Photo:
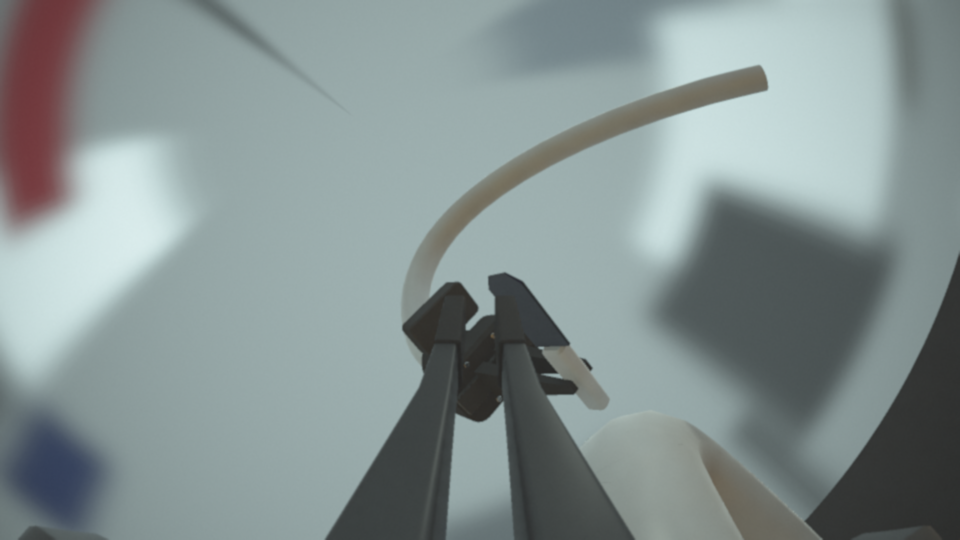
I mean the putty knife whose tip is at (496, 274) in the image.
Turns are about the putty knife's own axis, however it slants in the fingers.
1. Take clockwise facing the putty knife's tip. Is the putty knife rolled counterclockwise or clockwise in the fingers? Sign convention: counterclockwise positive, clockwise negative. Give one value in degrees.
+10
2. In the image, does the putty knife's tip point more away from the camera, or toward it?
toward
